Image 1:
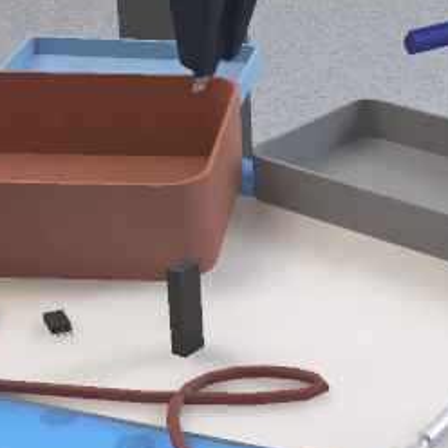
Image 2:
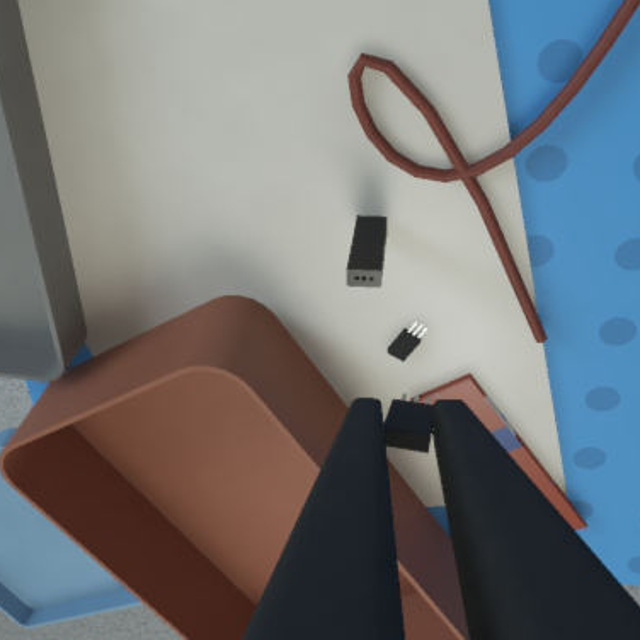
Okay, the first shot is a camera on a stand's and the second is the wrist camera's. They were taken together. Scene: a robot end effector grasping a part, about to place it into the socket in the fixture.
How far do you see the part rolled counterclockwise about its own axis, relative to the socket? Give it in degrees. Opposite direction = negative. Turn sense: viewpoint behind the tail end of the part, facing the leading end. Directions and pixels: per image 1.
-1.1
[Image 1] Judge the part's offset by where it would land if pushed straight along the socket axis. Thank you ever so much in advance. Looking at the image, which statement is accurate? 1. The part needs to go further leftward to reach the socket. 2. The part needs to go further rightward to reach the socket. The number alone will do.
1
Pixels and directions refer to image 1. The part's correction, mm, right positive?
-9.6 mm
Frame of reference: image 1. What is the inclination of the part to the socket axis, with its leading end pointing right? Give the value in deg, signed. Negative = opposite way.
-20.2
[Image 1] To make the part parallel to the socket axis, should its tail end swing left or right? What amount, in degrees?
20.2 degrees left
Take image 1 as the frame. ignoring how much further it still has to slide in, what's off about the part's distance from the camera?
it's too close
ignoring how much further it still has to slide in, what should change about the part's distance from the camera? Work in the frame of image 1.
make it farther
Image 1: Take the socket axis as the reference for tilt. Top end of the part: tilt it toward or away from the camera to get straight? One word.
away
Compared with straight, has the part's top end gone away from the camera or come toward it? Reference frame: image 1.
Toward
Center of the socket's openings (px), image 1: [182, 265]
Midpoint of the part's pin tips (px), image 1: [197, 90]
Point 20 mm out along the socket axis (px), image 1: [179, 219]
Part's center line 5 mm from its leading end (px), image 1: [201, 78]
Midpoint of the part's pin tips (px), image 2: [416, 396]
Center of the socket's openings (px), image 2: [363, 278]
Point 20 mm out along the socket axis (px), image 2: [358, 313]
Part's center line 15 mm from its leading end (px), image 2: [408, 426]
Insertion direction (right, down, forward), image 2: [0.13, -0.49, 0.86]
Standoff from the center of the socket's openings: 85.4 mm
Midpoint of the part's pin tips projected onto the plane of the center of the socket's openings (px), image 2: [420, 207]
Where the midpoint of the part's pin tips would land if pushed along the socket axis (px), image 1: [209, 301]
